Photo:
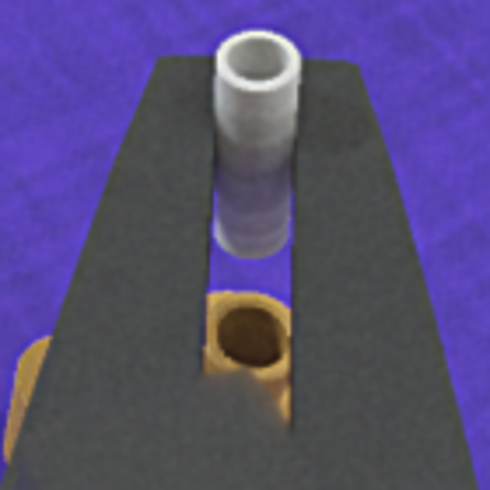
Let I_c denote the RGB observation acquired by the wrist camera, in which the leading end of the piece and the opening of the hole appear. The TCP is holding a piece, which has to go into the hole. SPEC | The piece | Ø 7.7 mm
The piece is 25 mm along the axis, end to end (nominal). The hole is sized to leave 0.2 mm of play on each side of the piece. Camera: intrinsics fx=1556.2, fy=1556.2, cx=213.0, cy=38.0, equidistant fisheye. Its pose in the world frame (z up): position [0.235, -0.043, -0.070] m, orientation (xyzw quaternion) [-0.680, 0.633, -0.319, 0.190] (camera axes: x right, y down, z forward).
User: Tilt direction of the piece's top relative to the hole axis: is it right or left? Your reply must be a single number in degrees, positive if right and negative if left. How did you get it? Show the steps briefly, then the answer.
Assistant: Leading end at [251, 230]
20 mm back along its center line: [256, 97]
If it were straight, that would be at [296, 109]
The difference has a component of 41.5 px left
At about 10.65 px/mm, that's 41.5 / 10.65 = 3.9 mm
Its top leans asin(3.9 / 20) = 11° that way, so its leading end points right
Answer: -11
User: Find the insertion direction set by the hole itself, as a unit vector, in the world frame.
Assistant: [0.00, 0.00, -1.00]
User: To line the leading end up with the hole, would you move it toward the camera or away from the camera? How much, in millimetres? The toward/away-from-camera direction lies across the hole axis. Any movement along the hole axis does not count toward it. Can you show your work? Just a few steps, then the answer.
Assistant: Leading end at [251, 230], hole at [253, 334]
Gap along the axis ≈ 14.1 mm
Pushed straight in, it lands at [224, 302]
Its miss has a component of 19.0 px away from the camera
Scale that way ≈ 7.5 px/mm
Offset = 19.0 / 7.5 = 2.5 mm
Answer: Toward, 2.5 mm
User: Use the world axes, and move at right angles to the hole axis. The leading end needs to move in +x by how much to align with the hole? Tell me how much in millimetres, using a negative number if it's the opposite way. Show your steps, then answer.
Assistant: Move right ≈ 4.3 mm, along [-0.32, -0.95, 0.00]
Move away from the camera ≈ -2.5 mm, along [0.95, -0.32, 0.00]
x: 4.3 × -0.32 + -2.5 × 0.95 = -3.8 mm
Answer: -3.8
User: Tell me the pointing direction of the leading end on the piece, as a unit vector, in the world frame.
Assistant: [-0.05, -0.19, -0.98]
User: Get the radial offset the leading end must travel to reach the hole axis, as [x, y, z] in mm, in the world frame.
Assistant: [-3.8, -3.2, 0.0]
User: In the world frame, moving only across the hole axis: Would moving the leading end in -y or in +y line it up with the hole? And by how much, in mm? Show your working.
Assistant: Move right ≈ 4.3 mm, along [-0.32, -0.95, 0.00]
Move away from the camera ≈ -2.5 mm, along [0.95, -0.32, 0.00]
y: 4.3 × -0.95 + -2.5 × -0.32 = -3.3 mm
Answer: -y, 3.3 mm
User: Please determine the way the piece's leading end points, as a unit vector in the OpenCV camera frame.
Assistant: [0.00, 0.71, 0.70]
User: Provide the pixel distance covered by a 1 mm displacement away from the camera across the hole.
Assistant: 7.6
